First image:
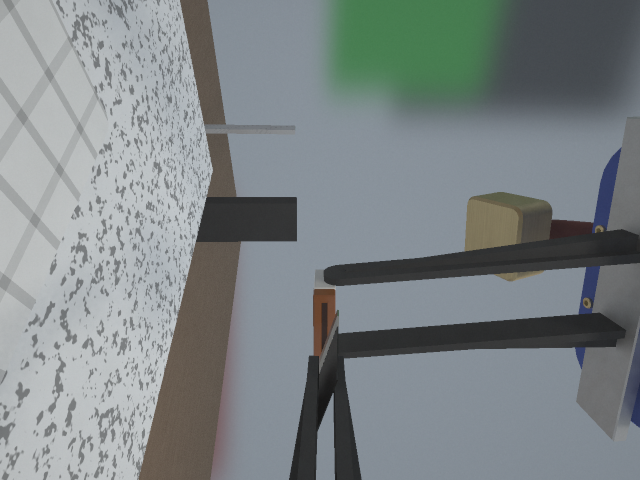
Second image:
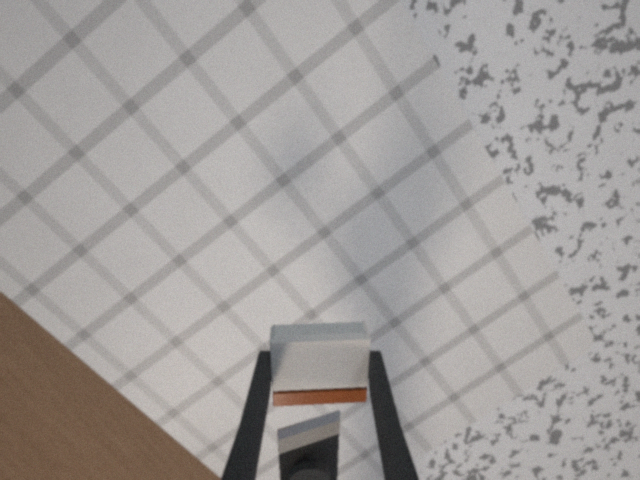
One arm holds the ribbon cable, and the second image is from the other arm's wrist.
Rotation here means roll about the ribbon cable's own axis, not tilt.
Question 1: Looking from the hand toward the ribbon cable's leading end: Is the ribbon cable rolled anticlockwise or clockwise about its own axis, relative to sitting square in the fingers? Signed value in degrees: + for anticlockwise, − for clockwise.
-17
